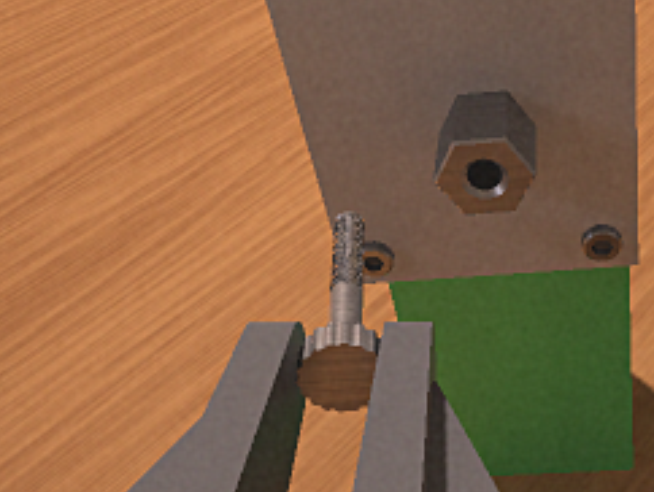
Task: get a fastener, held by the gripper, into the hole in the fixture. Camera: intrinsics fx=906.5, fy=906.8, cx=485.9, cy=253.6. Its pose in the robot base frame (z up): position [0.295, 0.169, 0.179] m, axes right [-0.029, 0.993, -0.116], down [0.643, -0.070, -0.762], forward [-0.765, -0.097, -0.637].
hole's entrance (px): (484, 179)
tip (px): (349, 223)
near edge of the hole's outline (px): (487, 164)
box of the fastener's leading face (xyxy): [334, 210, 364, 236]
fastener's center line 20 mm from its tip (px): (345, 315)
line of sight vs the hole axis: 35°
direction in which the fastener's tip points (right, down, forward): [-0.10, -0.55, 0.83]
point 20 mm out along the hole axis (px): (479, 283)
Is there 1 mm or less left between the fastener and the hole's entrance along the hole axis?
yes
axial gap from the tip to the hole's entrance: 0.6 mm
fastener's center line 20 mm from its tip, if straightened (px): (324, 330)
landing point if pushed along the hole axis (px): (350, 220)
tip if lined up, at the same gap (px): (484, 182)
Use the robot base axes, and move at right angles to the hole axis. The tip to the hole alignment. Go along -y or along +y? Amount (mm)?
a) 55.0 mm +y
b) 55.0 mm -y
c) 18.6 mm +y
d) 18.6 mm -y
c
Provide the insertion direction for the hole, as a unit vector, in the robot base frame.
[-1.00, 0.00, 0.00]
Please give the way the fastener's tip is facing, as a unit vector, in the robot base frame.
[-0.99, -0.14, -0.09]
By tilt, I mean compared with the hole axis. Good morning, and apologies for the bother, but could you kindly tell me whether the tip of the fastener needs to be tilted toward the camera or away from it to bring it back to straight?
Toward
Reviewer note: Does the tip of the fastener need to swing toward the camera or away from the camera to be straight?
The tip needs to swing 8° toward the camera.
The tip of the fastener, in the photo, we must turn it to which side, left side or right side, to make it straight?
right
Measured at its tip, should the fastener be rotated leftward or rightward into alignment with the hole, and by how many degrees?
Rightward, 6°
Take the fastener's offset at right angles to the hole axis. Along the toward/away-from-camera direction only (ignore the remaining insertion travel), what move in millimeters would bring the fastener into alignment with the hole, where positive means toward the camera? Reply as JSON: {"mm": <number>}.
{"mm": 10.0}
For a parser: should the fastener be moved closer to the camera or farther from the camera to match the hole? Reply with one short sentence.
It should be moved closer to the camera.
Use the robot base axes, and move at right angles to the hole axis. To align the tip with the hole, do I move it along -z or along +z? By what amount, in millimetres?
5.0 mm +z
